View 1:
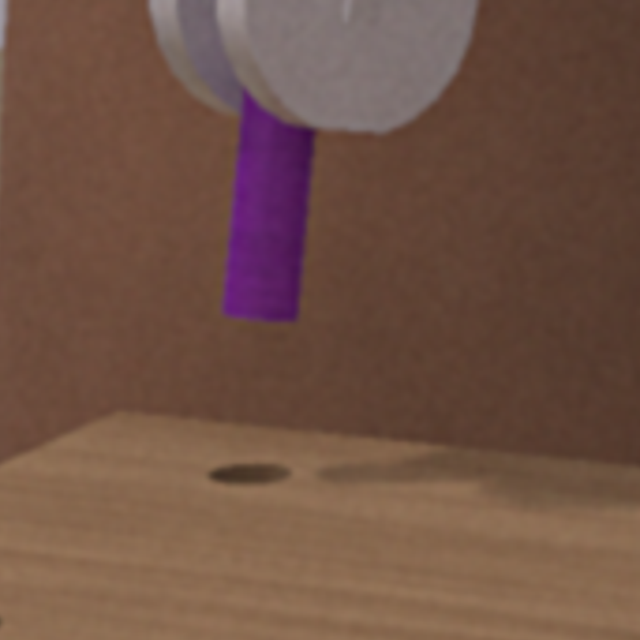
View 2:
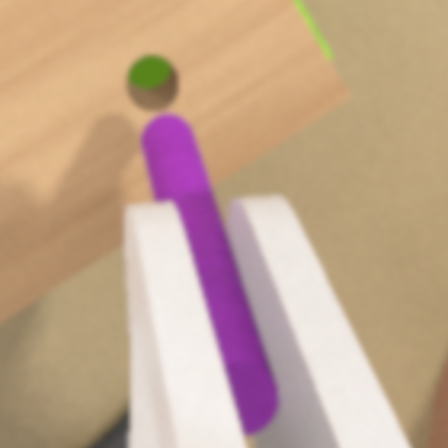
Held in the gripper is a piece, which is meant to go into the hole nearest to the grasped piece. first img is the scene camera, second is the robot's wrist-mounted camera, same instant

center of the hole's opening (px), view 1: (250, 474)
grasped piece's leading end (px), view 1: (259, 317)
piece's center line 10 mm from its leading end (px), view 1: (272, 184)
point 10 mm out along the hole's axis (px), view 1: (244, 344)
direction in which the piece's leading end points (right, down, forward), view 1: [-0.10, 1.00, -0.03]
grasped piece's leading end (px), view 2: (167, 140)
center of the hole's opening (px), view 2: (152, 83)
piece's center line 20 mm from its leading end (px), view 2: (209, 285)
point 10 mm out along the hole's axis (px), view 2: (163, 118)
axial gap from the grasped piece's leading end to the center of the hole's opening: 12 mm
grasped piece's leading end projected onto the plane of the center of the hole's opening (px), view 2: (154, 97)
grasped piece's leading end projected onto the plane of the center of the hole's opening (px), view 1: (265, 470)
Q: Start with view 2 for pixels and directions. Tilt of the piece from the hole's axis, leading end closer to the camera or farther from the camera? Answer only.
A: closer
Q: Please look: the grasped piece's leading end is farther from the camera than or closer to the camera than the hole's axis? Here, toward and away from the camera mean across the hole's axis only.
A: farther
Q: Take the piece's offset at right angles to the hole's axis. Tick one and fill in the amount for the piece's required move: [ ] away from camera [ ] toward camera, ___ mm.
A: Toward camera, 1 mm
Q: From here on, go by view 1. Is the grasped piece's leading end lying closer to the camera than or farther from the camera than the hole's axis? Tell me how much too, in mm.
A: 1 mm farther
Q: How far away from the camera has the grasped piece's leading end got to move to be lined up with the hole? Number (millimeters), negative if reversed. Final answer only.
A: -1
